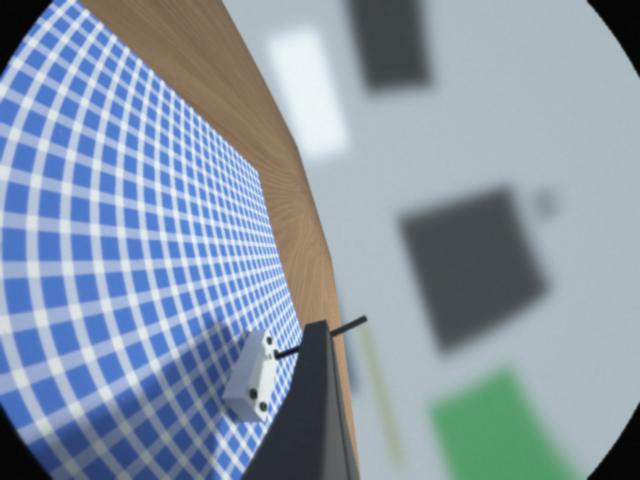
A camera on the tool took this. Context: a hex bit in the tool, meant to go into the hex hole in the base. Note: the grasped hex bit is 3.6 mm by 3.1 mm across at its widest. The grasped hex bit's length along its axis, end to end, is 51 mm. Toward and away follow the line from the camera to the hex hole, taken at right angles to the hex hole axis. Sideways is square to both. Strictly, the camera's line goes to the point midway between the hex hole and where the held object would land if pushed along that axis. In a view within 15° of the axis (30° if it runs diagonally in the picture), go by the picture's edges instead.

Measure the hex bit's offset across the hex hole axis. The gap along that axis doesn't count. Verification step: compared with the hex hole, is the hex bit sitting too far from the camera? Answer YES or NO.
NO

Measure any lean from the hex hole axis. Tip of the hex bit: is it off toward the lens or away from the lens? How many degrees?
Toward the lens, 11°

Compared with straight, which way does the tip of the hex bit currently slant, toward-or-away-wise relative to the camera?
Toward the camera

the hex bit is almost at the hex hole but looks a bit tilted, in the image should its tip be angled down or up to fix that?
its tip should be angled up.

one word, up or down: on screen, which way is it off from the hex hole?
down
